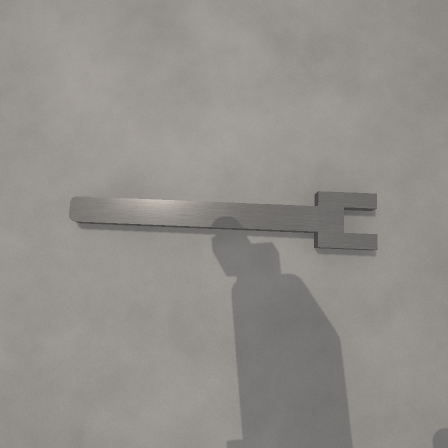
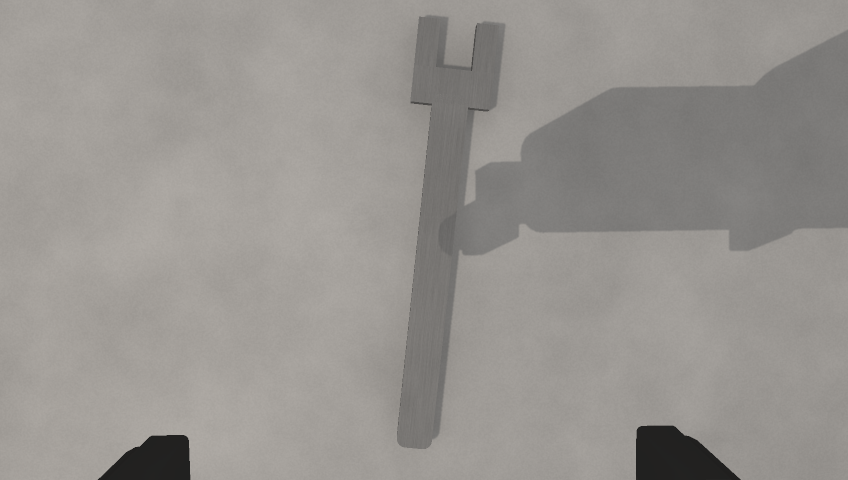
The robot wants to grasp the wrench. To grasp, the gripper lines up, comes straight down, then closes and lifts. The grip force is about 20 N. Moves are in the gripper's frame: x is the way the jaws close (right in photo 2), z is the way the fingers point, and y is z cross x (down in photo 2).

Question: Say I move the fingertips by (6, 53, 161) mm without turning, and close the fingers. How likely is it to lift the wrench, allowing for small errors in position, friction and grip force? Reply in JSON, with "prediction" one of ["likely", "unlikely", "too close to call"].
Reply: {"prediction": "too close to call"}
